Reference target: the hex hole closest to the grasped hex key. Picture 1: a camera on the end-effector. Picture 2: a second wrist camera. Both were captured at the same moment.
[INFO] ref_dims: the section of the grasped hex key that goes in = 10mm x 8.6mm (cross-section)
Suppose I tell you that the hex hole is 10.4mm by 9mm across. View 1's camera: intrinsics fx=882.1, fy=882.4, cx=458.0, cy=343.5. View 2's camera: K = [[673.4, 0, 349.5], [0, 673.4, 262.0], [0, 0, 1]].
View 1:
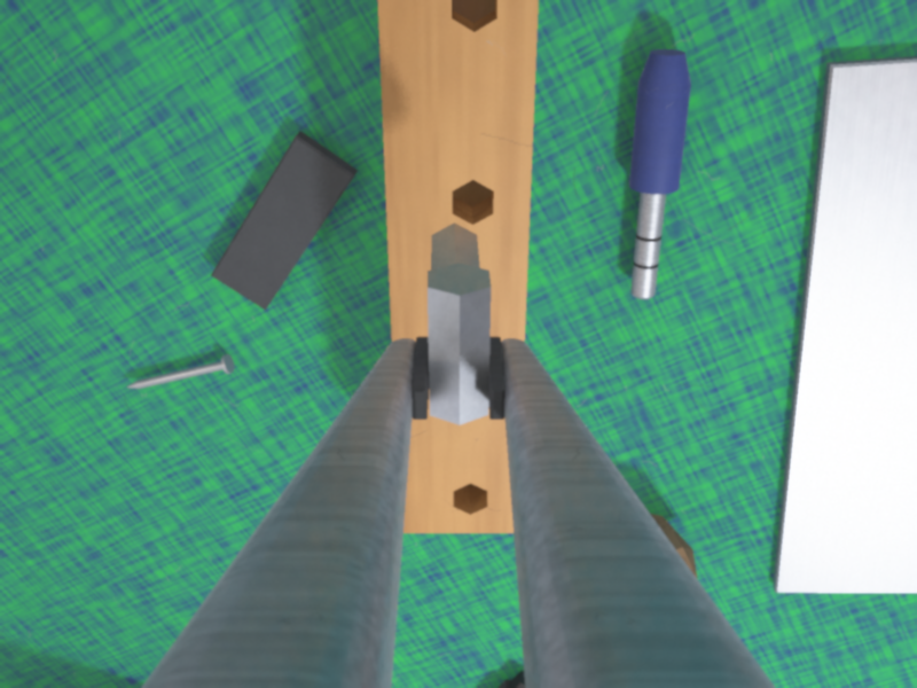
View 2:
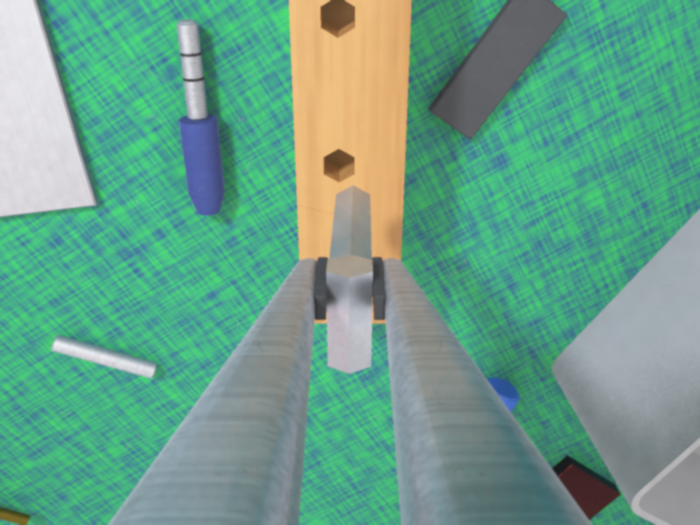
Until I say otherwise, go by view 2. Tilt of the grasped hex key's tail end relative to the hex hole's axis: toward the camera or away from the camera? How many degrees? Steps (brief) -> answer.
If it were straight, the grasped hex key would be seen about 23° from end-on
It's seen about 21° from end-on
Its tail end leans 23 - 21 = 2° toward the camera, so its tip points away from the camera
Final answer: Toward, 2°
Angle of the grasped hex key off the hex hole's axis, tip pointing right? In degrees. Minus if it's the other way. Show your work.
Tip at (353, 202)
50 mm back along its center line: (349, 298)
If it were straight, that would be at (354, 308)
The difference has a component of 5.1 px left
At about 5.31 px/mm, that's 5.1 / 5.31 = 1.0 mm
Its tail end leans asin(1.0 / 50) = 1° that way, so its tip points right
Final answer: 1
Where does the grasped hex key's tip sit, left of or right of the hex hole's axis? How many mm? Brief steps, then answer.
Tip at (353, 202), hex hole at (339, 165)
Gap along the axis ≈ 25.7 mm
Pushed straight in, it lands at (352, 167)
Its miss has a component of 13.8 px right
Scale that way ≈ 3.47 px/mm
Offset = 13.8 / 3.47 = 4.0 mm
Final answer: Right, 4.0 mm
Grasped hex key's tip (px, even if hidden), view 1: (454, 245)
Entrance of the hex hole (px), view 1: (473, 202)
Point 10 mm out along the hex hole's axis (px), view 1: (473, 218)
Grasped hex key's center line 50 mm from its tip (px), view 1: (459, 391)
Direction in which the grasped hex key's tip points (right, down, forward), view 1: [-0.02, -0.51, 0.86]
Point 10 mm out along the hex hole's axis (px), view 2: (338, 178)
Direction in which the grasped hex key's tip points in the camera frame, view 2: [0.02, -0.44, 0.90]
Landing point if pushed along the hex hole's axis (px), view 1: (454, 200)
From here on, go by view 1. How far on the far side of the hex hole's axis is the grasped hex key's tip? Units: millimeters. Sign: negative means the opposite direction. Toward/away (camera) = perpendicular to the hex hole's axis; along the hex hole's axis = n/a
-0.5
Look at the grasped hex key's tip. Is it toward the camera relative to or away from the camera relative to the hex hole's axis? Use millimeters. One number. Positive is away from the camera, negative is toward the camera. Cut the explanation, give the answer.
-0.5
